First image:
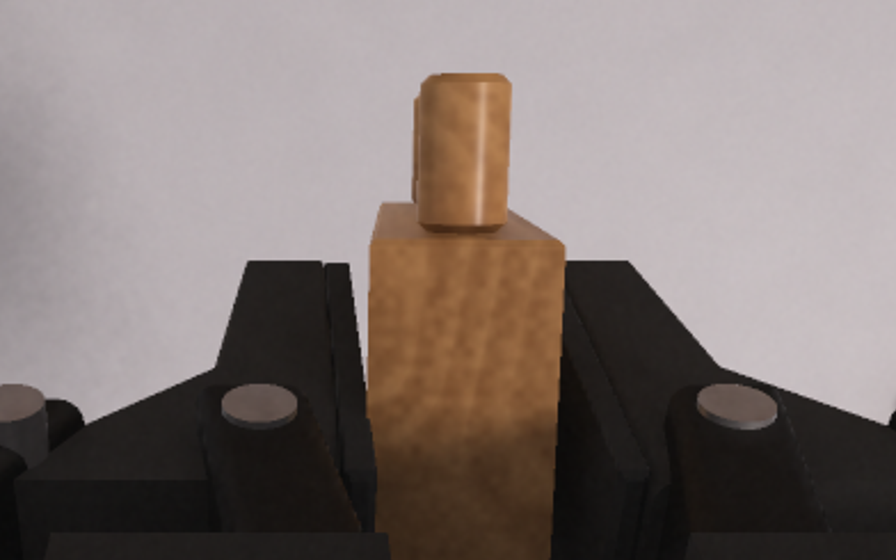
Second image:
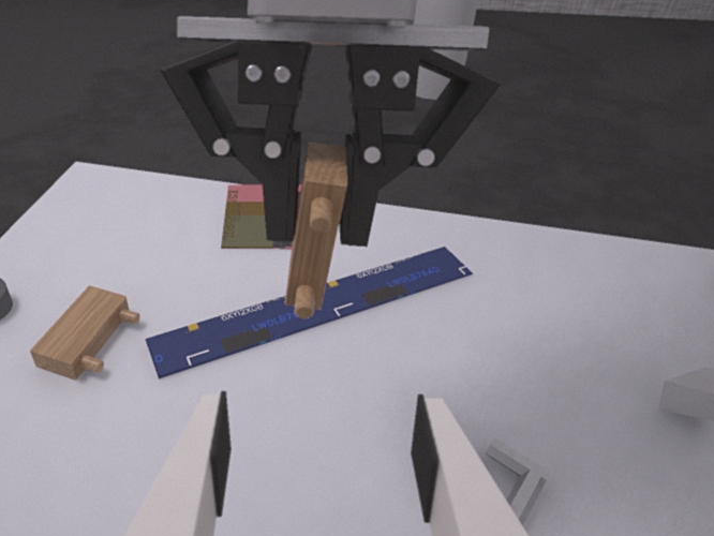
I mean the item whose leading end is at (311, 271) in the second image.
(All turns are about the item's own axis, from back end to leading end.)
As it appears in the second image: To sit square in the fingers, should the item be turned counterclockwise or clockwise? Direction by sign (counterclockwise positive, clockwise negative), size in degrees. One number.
6
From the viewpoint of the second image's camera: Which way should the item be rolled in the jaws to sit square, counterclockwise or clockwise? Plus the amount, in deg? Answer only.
6 degrees counterclockwise
